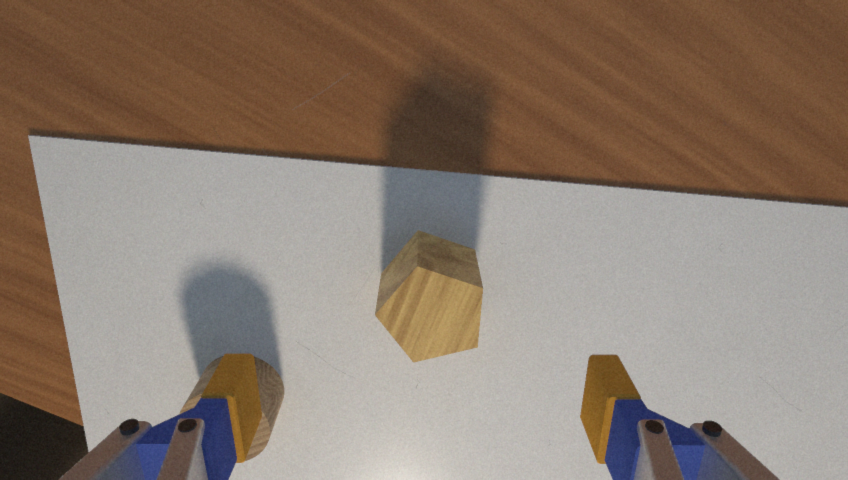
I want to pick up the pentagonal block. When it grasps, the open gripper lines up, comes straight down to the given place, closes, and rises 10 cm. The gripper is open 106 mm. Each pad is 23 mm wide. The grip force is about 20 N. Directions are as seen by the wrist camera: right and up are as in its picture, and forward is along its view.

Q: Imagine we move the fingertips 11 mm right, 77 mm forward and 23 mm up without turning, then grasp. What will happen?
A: It's held firmly, and lifts cleanly.

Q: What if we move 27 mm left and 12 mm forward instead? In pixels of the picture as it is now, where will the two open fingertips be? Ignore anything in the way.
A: (191, 377) and (496, 378)

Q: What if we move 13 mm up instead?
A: (258, 345) and (583, 346)

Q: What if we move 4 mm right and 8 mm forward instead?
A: (276, 380) and (588, 381)
